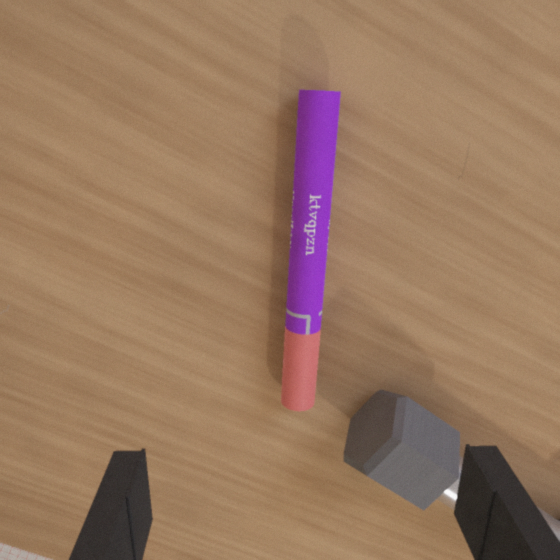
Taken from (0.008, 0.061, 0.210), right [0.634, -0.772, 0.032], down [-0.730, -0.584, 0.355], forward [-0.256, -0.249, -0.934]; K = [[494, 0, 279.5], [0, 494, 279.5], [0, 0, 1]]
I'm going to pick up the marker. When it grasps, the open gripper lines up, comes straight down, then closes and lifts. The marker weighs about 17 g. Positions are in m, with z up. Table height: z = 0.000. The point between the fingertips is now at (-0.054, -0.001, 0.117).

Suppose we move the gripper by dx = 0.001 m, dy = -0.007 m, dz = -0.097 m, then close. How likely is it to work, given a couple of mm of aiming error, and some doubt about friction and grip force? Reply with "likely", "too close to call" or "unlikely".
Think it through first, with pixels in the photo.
Open fingertips: (214, 321) and (388, 321)
Their height above the table: 0.020 m
Way in: clear.
Between the pads: nothing. They close 0.004 m short of it.
Answer: unlikely
